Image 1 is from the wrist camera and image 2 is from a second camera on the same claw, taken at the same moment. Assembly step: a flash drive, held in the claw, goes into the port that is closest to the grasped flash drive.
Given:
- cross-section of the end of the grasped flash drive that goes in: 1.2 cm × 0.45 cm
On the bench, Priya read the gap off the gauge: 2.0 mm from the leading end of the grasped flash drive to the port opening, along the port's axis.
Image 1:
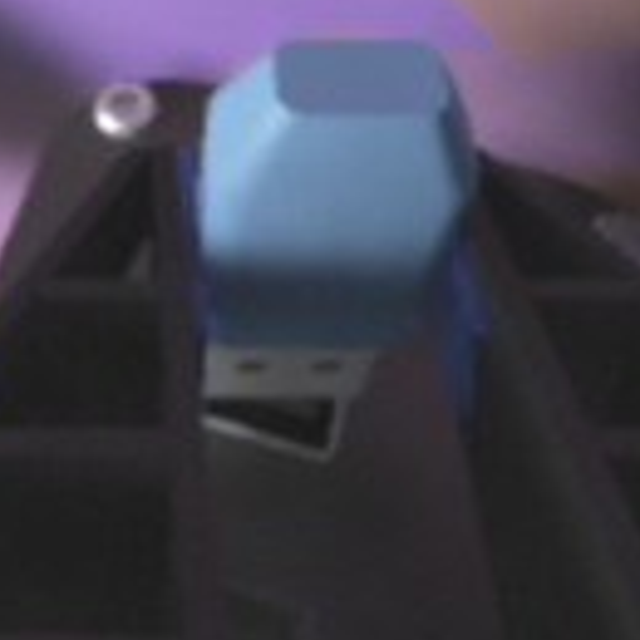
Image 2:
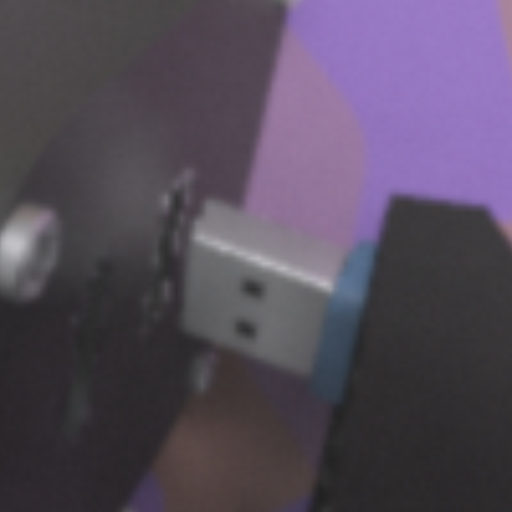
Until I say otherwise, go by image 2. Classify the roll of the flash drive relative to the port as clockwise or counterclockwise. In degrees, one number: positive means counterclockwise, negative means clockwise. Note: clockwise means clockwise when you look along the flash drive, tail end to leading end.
19
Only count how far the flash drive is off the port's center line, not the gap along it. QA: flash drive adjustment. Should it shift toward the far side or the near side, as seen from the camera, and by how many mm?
Near side, 2.4 mm
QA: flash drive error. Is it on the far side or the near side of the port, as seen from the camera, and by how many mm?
Far side, 2.4 mm
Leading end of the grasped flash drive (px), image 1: [277, 368]
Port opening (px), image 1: [251, 397]
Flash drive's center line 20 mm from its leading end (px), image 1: [313, 240]
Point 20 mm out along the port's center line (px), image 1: [277, 268]
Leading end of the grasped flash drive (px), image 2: [194, 265]
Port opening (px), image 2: [165, 254]
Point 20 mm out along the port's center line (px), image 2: [403, 335]
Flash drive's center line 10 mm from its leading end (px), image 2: [309, 308]
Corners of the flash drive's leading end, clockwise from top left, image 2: [210, 196], [199, 292], [178, 329], [188, 234]
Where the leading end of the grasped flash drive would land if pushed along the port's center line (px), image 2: [171, 257]
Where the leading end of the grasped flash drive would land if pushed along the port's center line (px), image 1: [274, 379]
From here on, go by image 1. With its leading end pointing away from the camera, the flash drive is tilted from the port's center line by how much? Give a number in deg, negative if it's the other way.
1
